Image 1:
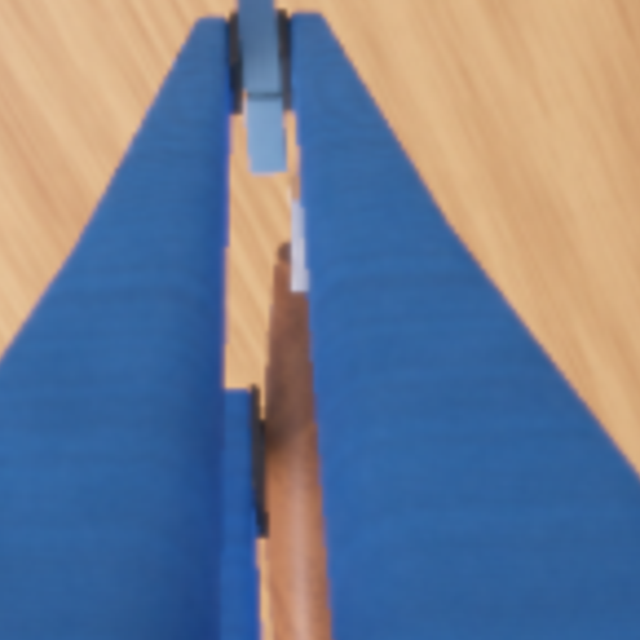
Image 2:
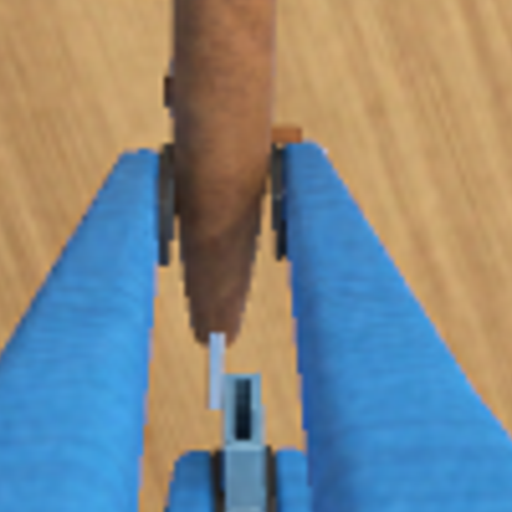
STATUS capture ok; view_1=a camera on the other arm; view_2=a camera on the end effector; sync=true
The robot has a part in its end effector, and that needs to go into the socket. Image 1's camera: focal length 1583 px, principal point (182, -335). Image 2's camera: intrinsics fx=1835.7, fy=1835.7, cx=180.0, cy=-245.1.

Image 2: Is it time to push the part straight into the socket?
No. Tilt the part's back end 2 deg left, pivoting on its leading end. Shift the part 3 mm right. Then slide it straight in.
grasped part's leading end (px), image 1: (296, 186)
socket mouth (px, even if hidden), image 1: (268, 156)
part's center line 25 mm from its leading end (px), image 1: (303, 382)
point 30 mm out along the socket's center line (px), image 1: (285, 390)
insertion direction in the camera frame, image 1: [-0.08, -1.00, -0.06]
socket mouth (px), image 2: (242, 408)
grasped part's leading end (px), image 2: (214, 381)
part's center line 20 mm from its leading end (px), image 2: (217, 244)
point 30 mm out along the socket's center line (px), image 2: (239, 201)
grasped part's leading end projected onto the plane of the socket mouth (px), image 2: (214, 408)
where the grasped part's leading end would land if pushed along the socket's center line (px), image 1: (294, 154)
